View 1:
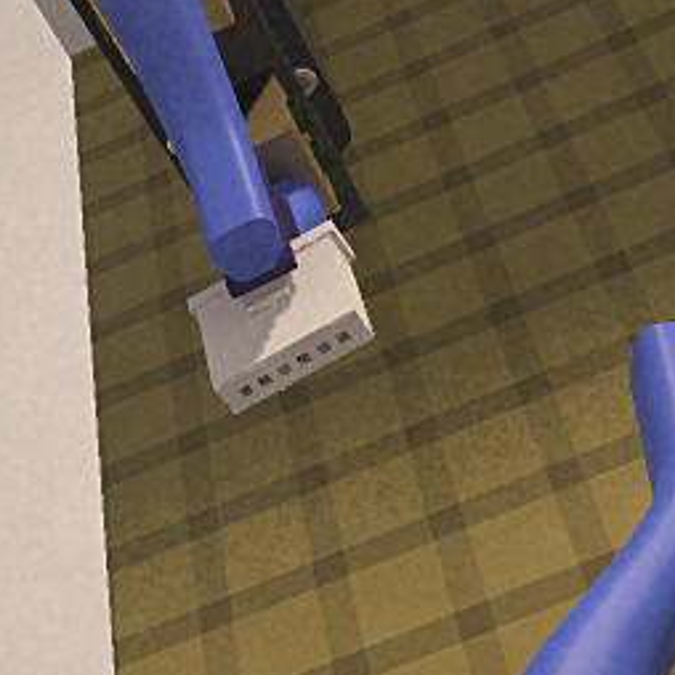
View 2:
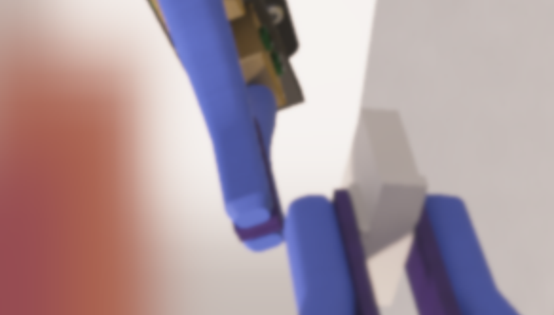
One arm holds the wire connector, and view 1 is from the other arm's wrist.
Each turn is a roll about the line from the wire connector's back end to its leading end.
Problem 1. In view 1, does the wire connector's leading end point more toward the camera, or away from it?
toward

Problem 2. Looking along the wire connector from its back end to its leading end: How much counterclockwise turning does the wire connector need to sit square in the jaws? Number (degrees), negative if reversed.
5

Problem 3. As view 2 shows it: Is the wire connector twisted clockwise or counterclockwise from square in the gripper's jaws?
clockwise

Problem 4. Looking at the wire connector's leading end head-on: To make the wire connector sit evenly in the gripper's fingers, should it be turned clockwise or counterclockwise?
clockwise

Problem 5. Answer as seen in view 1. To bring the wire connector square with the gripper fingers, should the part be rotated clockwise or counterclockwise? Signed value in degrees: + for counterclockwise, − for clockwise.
-5
